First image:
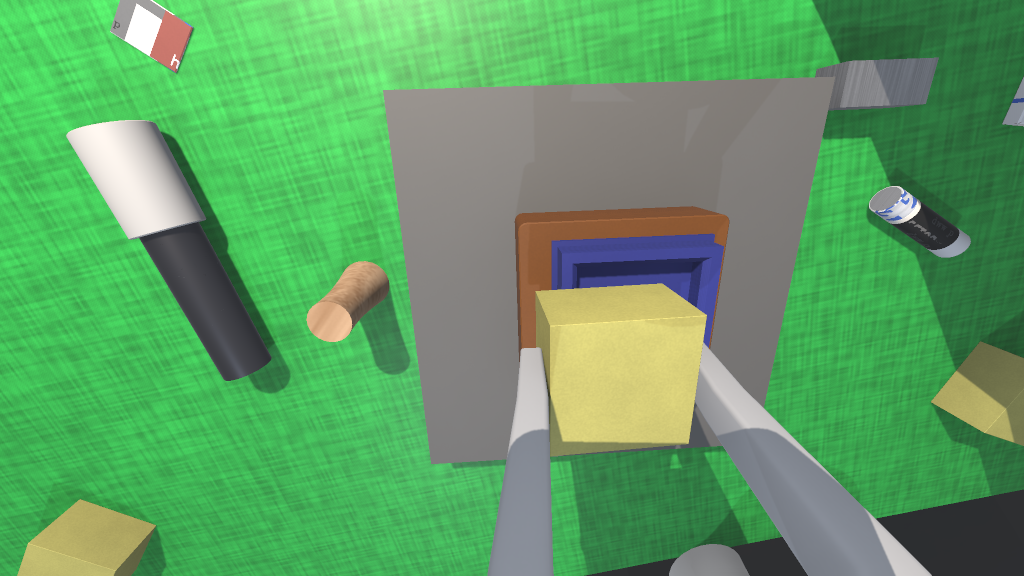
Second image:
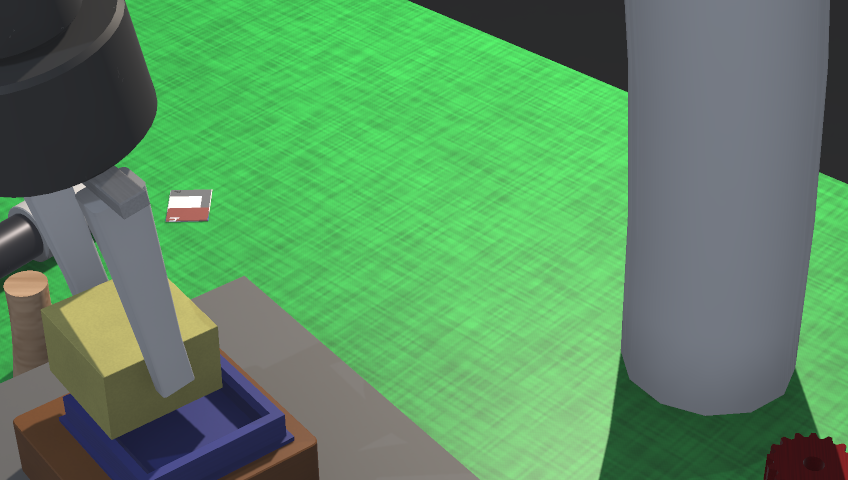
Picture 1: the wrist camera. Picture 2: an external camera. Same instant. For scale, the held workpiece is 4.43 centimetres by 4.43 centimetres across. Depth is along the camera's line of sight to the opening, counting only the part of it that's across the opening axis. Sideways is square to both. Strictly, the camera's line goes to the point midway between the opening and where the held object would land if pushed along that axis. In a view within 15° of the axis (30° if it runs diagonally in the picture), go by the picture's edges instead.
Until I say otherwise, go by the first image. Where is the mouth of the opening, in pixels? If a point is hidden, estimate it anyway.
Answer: (637, 324)

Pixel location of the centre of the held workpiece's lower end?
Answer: (596, 344)

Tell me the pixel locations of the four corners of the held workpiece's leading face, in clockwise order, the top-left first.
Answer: (535, 290), (662, 283), (651, 392), (536, 401)

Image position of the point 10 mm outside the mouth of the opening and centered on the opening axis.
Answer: (647, 336)

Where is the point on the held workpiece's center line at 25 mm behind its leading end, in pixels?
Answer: (620, 383)

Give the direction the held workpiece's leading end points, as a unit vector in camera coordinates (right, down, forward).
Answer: [-0.08, -0.33, 0.94]

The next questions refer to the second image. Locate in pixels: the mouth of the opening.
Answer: (172, 405)

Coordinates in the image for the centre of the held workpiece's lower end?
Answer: (135, 379)

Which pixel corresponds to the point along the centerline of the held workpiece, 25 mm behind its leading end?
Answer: (129, 325)

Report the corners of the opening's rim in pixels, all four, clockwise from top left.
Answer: (84, 398), (194, 348), (262, 412), (149, 468)

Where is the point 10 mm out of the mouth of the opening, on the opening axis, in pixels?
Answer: (170, 383)

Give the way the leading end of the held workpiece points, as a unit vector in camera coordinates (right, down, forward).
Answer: [-0.01, 0.80, 0.60]

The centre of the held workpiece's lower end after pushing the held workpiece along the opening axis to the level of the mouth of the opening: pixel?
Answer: (137, 388)

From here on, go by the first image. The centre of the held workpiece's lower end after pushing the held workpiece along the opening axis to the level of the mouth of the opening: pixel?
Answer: (594, 339)

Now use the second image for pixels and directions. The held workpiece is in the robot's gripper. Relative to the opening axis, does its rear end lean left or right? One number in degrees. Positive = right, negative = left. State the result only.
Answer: 1

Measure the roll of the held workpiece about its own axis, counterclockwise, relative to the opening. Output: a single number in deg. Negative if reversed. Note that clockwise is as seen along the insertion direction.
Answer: 0

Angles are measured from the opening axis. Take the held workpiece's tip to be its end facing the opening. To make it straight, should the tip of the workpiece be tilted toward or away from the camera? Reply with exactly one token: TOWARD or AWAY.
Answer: TOWARD

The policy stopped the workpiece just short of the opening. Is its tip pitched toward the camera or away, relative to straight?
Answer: Its tip is pitched away from the camera.

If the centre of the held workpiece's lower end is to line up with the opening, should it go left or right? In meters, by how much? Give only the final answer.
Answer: Right, 0.0115 m

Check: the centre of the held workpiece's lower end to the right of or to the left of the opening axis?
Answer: Left

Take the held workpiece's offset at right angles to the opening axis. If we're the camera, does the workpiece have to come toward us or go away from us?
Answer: toward us

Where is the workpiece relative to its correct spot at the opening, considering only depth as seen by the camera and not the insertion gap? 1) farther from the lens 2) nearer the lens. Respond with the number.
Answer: 1
